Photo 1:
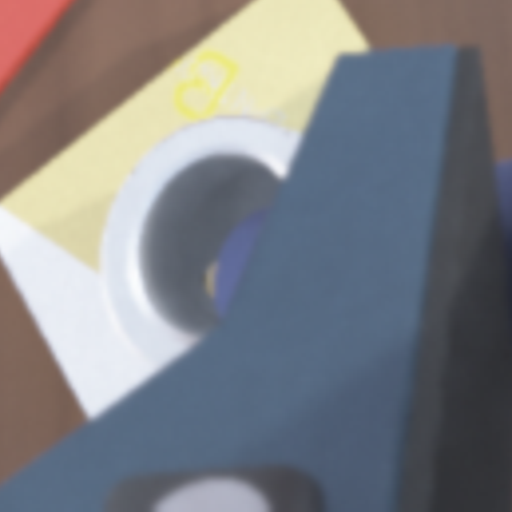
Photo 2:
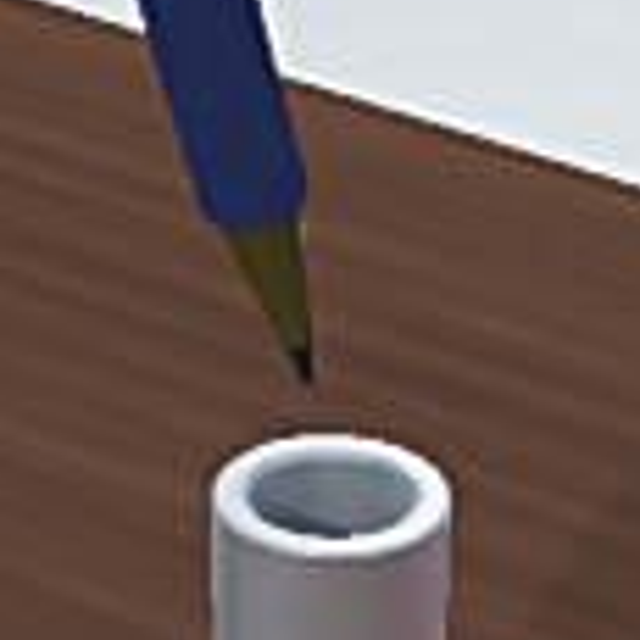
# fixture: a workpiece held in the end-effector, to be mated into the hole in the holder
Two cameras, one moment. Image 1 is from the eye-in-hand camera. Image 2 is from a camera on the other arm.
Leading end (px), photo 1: (207, 279)
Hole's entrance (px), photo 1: (218, 242)
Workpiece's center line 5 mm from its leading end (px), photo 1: (221, 278)
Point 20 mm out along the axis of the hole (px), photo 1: (198, 239)
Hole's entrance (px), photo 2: (331, 492)
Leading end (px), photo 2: (308, 381)
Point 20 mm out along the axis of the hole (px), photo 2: (334, 291)
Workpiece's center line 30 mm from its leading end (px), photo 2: (230, 110)
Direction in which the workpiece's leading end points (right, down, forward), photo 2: [0.11, 0.66, 0.75]
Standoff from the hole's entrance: 10.2 mm
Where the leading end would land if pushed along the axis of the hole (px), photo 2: (307, 481)
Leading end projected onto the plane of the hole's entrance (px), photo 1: (216, 278)

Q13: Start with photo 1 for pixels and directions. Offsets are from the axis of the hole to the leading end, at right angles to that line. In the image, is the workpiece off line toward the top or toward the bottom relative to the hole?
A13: Toward the bottom

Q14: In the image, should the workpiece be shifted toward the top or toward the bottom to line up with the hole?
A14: Toward the top

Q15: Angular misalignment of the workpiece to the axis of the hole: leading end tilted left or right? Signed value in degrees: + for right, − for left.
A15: -19

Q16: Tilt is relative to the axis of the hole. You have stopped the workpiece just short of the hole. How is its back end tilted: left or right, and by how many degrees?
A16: Right, 19°

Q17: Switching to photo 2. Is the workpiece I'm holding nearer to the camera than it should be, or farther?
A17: It's farther than it should be.
